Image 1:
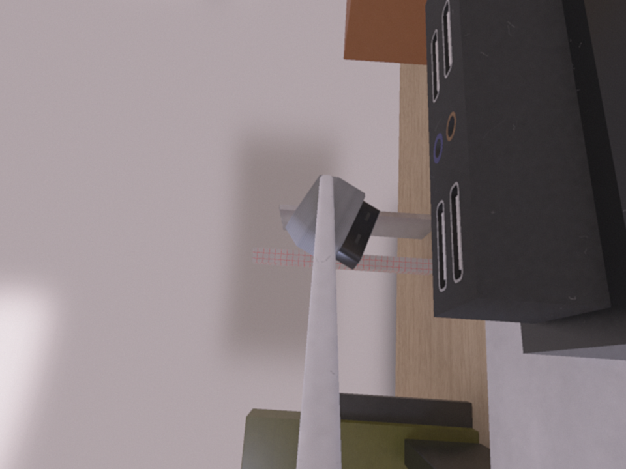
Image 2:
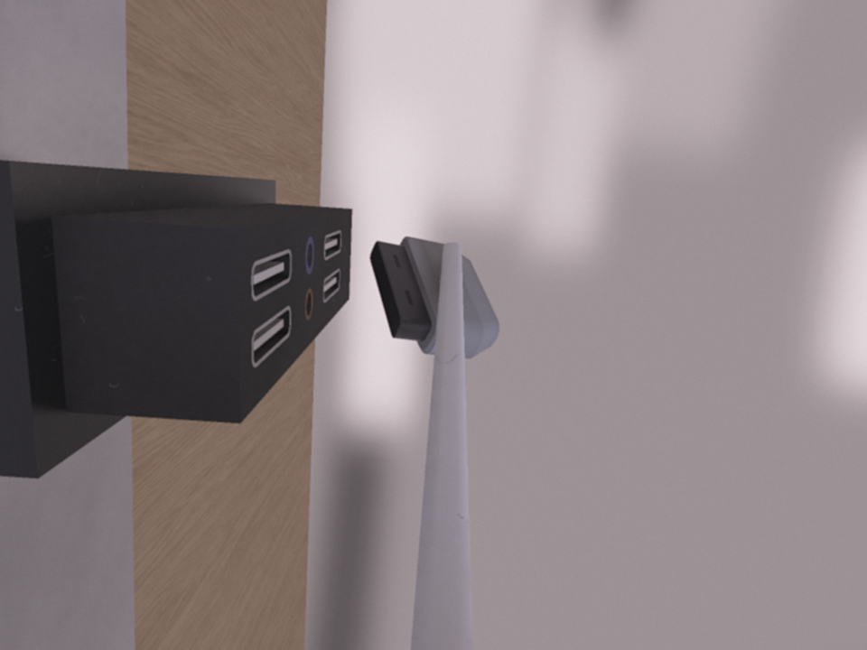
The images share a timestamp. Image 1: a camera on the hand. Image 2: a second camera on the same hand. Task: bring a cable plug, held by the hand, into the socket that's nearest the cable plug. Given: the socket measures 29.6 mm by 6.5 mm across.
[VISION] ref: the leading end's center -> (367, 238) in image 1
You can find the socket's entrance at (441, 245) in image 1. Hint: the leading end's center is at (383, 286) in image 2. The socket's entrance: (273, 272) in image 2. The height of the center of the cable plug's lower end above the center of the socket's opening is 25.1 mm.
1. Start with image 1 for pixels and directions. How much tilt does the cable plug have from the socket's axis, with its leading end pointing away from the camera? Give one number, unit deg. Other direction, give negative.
+1
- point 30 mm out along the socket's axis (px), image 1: (352, 239)
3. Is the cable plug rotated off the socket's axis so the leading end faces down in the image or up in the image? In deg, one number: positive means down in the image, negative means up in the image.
+27
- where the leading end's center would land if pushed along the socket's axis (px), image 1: (442, 243)
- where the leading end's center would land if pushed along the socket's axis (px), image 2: (273, 278)
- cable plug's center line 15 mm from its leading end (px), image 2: (441, 295)
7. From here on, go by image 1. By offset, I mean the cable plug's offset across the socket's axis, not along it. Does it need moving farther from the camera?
Yes.
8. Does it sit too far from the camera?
No.
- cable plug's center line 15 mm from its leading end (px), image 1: (328, 215)
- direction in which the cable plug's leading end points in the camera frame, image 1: [0.86, 0.52, 0.02]
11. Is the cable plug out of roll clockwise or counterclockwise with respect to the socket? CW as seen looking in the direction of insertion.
counterclockwise
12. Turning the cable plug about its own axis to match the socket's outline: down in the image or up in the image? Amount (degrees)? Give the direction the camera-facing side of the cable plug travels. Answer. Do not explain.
29° down
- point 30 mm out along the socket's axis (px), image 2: (405, 281)
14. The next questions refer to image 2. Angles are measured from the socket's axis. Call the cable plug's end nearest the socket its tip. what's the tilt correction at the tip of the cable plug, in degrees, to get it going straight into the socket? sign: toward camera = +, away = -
-27°
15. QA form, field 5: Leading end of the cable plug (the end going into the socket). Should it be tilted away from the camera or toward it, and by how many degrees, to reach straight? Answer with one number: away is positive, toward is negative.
27°
